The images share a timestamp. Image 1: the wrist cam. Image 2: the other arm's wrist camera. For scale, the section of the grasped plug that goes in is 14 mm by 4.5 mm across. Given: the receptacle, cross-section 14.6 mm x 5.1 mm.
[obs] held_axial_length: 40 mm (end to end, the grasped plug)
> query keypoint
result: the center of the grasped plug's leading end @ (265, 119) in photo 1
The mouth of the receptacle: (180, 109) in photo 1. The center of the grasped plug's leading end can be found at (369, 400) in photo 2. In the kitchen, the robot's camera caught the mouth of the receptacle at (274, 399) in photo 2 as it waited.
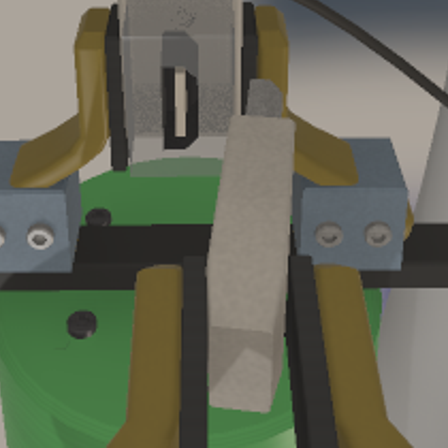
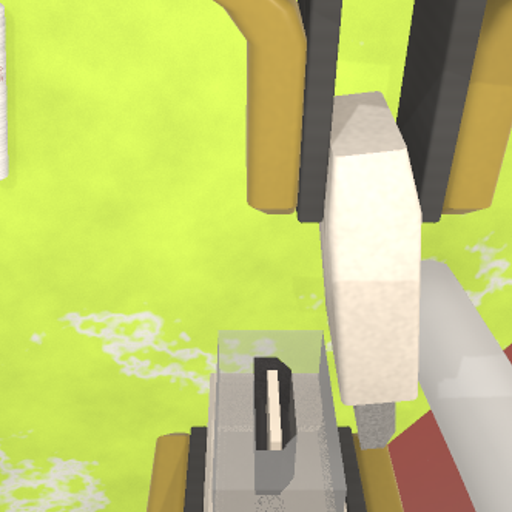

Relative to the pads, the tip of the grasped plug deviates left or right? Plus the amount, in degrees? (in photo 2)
right, 8°
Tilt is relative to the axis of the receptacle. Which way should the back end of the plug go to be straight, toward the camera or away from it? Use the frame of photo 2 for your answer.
Away from the camera, by 2°.
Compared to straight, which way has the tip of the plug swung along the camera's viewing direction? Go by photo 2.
Away from the camera
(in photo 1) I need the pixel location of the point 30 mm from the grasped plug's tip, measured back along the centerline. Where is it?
(248, 291)
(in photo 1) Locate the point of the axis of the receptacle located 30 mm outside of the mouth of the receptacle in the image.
(174, 278)
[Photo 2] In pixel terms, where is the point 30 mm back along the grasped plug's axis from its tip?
(362, 207)
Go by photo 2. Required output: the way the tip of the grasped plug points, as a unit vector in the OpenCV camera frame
[0.13, 0.84, 0.52]
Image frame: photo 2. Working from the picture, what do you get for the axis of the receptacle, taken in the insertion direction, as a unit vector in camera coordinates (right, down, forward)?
[0.00, 0.85, 0.52]
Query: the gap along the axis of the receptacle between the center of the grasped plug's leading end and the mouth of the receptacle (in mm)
1.1 mm
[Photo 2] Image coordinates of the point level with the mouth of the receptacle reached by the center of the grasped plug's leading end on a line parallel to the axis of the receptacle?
(369, 406)
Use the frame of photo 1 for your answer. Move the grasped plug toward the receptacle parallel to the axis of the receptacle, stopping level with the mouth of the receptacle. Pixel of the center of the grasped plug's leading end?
(265, 114)
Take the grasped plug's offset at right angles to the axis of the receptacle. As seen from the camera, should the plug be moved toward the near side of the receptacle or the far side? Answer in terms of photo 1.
near
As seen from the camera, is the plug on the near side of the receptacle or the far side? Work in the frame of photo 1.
far
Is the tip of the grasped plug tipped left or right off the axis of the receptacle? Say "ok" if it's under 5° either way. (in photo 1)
right
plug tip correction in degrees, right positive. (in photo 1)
-8
